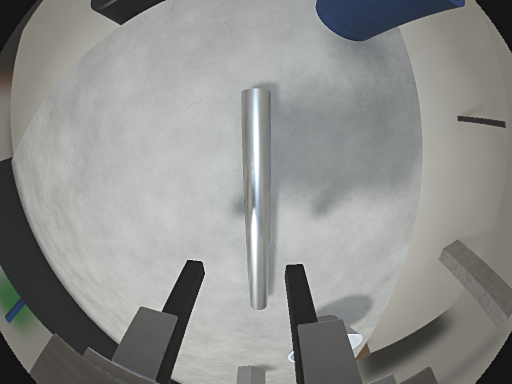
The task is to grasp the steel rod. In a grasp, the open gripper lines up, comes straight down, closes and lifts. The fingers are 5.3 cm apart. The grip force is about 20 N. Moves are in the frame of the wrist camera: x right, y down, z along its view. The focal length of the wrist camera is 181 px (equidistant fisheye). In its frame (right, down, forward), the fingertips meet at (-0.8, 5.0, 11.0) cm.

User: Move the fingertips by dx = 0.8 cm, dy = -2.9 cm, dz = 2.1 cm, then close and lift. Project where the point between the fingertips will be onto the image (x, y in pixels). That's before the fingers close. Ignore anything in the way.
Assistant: (255, 221)

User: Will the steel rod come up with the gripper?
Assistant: No.

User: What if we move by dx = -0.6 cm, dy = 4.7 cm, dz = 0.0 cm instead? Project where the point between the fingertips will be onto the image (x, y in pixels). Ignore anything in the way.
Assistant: (237, 323)

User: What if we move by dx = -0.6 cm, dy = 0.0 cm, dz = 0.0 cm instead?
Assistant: (234, 269)

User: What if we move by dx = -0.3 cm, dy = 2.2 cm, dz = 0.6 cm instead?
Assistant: (241, 293)

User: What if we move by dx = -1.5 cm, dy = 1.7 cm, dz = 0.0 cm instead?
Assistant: (223, 291)

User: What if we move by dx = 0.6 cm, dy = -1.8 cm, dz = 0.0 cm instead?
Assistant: (253, 243)

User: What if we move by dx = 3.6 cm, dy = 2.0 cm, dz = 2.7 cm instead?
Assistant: (290, 277)
